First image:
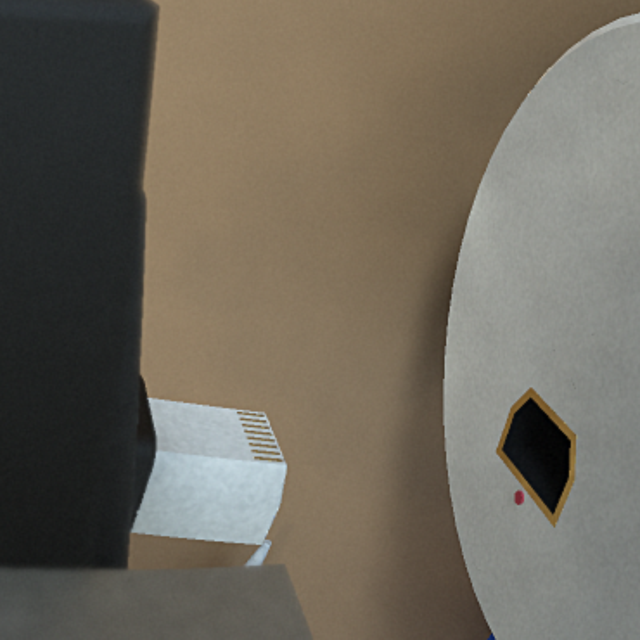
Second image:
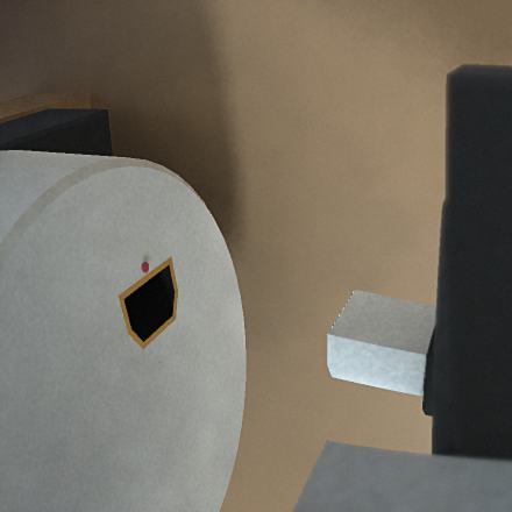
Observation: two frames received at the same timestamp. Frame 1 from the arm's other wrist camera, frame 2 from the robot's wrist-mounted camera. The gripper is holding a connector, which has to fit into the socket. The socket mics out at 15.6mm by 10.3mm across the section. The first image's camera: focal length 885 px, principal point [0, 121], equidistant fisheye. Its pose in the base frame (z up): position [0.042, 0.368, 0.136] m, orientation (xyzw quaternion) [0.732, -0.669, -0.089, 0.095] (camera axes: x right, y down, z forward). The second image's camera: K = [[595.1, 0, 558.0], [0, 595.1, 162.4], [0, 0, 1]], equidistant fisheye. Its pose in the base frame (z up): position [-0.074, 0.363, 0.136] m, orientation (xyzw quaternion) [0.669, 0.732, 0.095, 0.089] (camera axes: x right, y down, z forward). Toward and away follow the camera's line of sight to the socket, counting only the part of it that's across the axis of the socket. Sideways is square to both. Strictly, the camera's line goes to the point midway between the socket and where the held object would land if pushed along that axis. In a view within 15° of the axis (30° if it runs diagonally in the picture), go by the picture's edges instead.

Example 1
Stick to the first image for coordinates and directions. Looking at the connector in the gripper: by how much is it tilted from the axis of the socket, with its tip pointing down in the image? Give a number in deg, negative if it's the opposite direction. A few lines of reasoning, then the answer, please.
Tip at [263, 471]
10 mm back along its center line: [184, 463]
If it were straight, that would be at [181, 473]
The difference has a component of 10.6 px up in the image
At about 8.43 px/mm, that's 10.6 / 8.43 = 1.3 mm
Its tail end leans asin(1.3 / 10) = 7° that way, so its tip points down in the image
Answer: 7
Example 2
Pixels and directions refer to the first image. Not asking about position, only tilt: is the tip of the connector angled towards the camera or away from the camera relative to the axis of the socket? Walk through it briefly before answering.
If it were straight, the connector would be seen about 72° from end-on
It's seen about 68° from end-on
Its tail end leans 72 - 68 = 4° towards the camera, so its tip points away from the camera
Answer: away
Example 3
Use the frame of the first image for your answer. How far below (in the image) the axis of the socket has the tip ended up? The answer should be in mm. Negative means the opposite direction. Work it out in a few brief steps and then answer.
Tip at [263, 471], socket at [538, 450]
Gap along the axis ≈ 40.0 mm
Pushed straight in, it lands at [539, 450]
Its miss has a component of 0.2 px up in the image
Scale that way ≈ 7.38 px/mm
Offset = 0.2 / 7.38 = 0.0 mm
Answer: 0.0
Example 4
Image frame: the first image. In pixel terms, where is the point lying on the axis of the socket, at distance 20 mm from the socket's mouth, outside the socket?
[411, 463]
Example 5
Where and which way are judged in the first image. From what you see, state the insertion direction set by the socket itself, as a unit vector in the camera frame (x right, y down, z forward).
[1.00, 0.05, 0.01]
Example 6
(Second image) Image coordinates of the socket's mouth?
[152, 305]
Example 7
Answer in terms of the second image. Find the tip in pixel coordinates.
[340, 335]
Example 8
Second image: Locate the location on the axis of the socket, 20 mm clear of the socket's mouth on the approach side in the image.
[238, 320]
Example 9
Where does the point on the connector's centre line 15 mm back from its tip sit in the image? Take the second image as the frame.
[426, 353]
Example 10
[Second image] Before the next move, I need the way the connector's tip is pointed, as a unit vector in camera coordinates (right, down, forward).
[-0.98, -0.17, -0.07]
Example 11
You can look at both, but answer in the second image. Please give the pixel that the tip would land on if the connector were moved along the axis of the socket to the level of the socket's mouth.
[152, 305]
